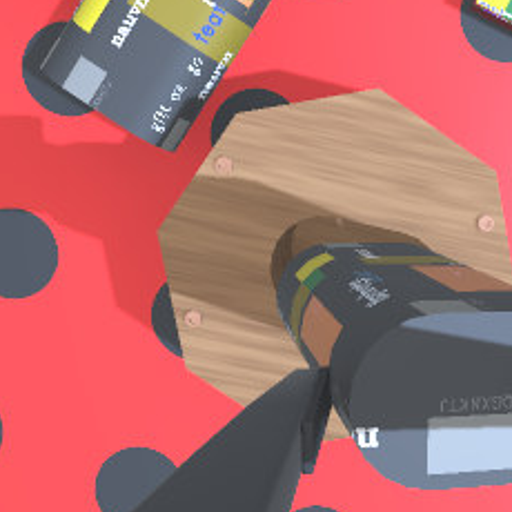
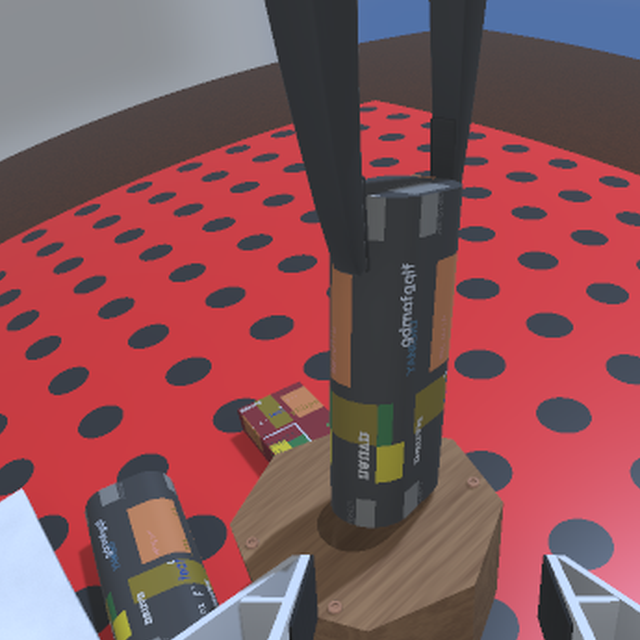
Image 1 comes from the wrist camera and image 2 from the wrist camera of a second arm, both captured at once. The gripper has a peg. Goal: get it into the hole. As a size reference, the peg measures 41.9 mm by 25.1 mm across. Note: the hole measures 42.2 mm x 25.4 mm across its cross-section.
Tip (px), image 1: [365, 295]
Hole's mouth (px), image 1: [356, 275]
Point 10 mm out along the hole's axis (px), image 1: [354, 282]
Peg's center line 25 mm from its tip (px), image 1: [387, 313]
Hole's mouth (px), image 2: [374, 505]
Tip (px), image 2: [386, 490]
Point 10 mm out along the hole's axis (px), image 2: [371, 484]
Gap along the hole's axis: 0.0067 m
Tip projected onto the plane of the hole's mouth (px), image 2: [387, 504]
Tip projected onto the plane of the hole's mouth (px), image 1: [366, 290]
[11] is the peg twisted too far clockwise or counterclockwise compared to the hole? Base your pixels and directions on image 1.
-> counterclockwise
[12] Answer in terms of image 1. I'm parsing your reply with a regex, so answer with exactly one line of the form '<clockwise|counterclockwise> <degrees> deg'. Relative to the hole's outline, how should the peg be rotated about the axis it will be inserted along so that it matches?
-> clockwise 12 deg
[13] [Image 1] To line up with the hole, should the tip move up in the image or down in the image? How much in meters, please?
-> 0.0037 m up
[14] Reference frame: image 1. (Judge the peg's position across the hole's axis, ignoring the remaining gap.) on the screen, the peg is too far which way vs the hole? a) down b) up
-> a
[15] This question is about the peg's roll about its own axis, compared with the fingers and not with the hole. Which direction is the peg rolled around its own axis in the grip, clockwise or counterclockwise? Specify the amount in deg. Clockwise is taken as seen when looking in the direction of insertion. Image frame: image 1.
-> 1 degree clockwise
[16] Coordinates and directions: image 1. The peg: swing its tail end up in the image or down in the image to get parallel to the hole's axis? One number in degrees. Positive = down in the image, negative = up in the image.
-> +1
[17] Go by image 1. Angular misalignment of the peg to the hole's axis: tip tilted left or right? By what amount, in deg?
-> 13 degrees left
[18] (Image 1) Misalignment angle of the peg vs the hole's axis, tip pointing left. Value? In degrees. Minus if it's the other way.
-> +13
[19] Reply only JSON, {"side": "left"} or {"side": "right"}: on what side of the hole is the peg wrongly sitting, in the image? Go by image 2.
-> {"side": "right"}
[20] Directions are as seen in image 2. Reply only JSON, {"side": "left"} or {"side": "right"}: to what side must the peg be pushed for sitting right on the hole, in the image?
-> {"side": "left"}
